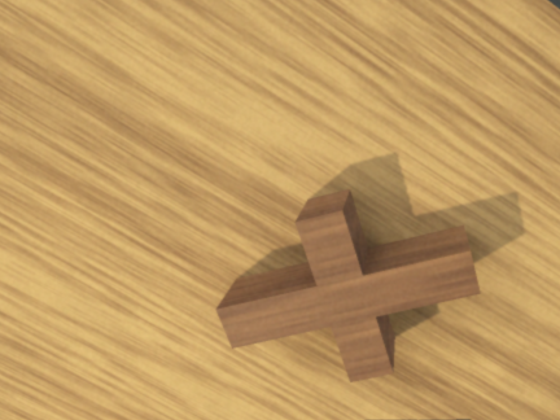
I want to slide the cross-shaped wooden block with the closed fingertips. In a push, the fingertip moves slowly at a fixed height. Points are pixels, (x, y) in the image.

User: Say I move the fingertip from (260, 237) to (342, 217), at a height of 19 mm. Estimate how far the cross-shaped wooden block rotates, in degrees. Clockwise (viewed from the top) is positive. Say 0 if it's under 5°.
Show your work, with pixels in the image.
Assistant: In the image, it goes mostly right.
The center of mass is at (350, 285).
The push's line passes above the center of mass.
Pushing right, above the center of mass, turns it clockwise.
Answer: 26
